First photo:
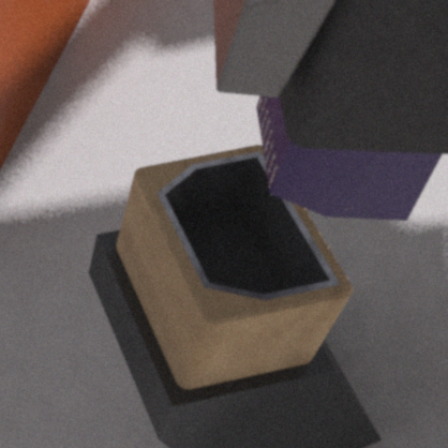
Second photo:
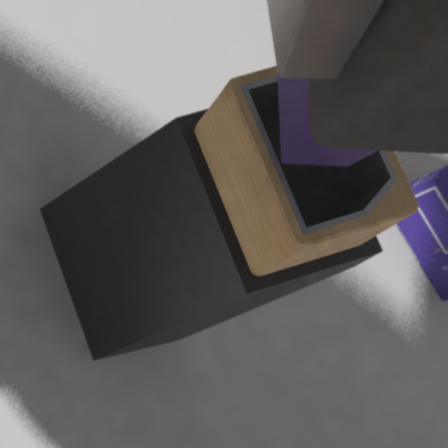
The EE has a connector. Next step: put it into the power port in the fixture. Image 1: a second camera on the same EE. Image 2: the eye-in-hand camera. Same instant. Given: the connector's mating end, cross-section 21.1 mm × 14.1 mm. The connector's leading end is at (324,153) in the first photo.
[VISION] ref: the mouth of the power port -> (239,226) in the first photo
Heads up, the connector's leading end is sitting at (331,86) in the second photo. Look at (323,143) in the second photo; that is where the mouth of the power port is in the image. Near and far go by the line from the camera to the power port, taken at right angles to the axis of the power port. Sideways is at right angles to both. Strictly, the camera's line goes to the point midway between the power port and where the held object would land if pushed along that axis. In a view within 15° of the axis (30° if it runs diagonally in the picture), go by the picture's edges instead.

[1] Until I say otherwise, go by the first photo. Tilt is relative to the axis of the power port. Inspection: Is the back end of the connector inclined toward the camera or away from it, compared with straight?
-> The back end is inclined 2.7° away from the camera.
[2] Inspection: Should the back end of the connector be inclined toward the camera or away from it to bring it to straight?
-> The back end should be inclined 2.7° toward the camera.
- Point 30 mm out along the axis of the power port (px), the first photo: (312,46)
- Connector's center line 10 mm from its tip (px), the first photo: (352,85)
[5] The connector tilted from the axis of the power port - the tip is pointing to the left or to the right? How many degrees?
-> 2.5 deg right
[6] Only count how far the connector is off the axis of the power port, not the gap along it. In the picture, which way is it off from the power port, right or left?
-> right
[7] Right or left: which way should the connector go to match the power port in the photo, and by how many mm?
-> Left, 5.7 mm
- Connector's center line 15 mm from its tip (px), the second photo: (395,33)
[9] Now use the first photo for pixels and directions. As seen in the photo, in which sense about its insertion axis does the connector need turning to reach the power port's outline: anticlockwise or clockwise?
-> anticlockwise
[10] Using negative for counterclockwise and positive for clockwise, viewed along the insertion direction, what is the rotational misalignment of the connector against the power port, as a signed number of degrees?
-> +19.1°
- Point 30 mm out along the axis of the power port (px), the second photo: (441,39)
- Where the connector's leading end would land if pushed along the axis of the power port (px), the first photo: (285,235)
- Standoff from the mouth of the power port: 15.5 mm
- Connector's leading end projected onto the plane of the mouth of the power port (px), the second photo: (283,135)
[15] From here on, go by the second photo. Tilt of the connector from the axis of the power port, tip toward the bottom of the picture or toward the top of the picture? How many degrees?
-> 3.4 deg up
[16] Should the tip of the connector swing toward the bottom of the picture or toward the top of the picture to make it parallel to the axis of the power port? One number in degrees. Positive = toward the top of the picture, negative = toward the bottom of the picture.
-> -3.4
